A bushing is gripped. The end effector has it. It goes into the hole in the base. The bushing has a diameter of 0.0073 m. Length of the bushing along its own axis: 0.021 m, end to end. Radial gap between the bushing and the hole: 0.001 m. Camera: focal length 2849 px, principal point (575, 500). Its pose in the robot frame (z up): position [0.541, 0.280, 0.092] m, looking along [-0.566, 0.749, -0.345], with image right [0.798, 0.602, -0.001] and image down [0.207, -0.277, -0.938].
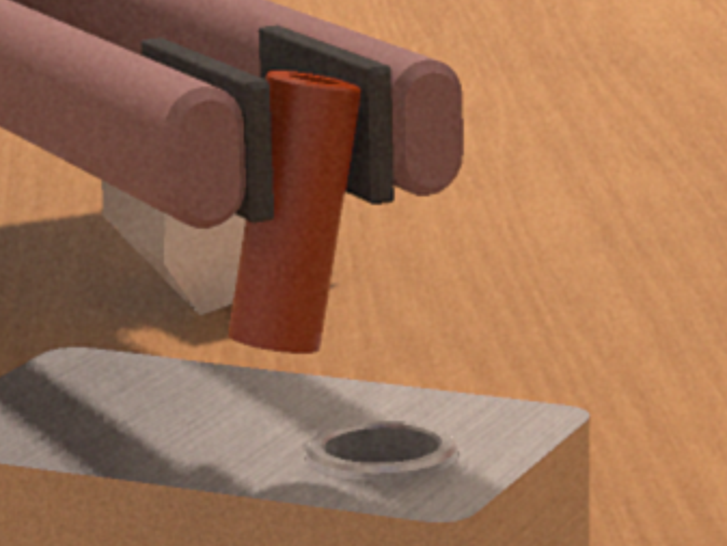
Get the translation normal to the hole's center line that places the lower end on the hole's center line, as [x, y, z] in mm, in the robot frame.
[3.4, 8.5, 0.0]
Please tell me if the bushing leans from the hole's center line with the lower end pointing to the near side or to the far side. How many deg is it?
near side, 6°
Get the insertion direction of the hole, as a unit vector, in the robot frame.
[0.00, 0.00, -1.00]
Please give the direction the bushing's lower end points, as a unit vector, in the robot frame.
[-0.07, -0.20, -0.98]
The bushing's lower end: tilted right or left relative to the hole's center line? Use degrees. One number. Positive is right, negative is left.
-11
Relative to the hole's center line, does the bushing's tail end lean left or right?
right
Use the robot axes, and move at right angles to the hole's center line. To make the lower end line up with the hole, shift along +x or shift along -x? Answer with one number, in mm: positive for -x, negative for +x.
-3
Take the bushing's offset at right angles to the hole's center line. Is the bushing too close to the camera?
Yes.
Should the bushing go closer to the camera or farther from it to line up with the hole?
Farther
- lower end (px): (274, 342)
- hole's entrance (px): (381, 443)
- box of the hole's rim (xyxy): [324, 424, 438, 462]
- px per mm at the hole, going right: 12.3
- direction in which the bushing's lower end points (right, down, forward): [-0.17, 0.96, 0.22]
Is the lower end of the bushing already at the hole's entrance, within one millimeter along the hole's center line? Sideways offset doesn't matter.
no
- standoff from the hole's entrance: 10 mm
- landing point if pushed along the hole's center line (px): (279, 462)
